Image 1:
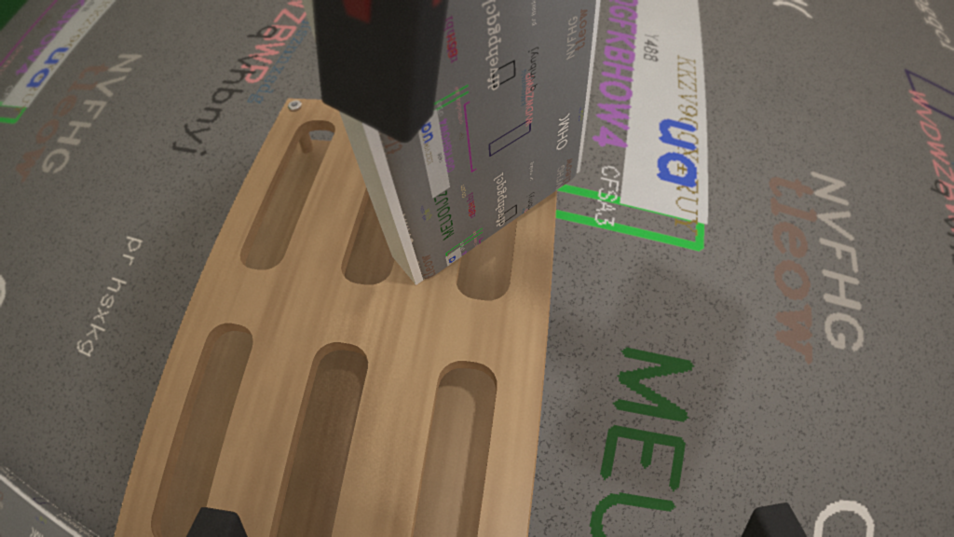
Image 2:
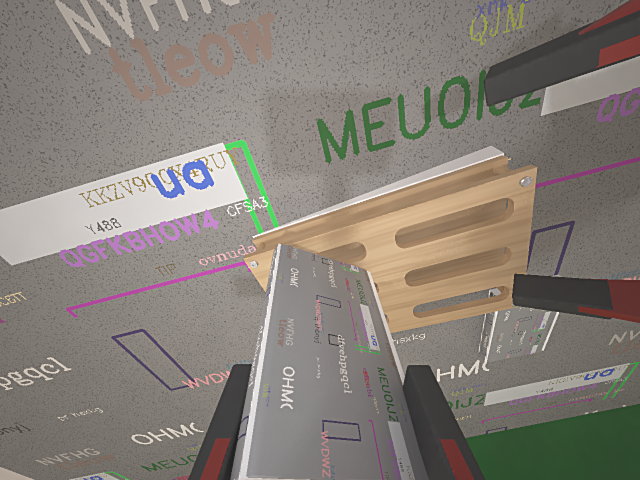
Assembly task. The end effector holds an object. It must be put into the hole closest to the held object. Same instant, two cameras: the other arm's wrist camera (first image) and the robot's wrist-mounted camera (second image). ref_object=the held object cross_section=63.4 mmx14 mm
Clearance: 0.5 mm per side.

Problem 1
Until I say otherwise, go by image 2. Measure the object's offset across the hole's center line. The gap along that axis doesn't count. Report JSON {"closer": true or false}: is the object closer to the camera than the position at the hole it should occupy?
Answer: {"closer": true}
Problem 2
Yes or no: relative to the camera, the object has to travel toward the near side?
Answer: No
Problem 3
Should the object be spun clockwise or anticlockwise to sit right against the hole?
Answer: anticlockwise
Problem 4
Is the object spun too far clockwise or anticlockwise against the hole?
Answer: clockwise
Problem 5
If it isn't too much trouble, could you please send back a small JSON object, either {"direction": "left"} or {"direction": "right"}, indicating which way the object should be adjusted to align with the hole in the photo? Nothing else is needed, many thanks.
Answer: {"direction": "left"}
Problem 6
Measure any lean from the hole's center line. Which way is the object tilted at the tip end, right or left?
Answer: Left
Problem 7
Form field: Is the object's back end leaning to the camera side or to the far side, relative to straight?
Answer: The back end leans 3° to the far side.
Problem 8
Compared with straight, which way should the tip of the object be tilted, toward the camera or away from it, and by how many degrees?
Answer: Away from the camera, 3°
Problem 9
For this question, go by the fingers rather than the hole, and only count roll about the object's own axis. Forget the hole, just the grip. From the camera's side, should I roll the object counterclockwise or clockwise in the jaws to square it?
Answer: counterclockwise
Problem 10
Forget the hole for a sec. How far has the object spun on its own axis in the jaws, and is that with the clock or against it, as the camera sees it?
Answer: 23 degrees with the clock
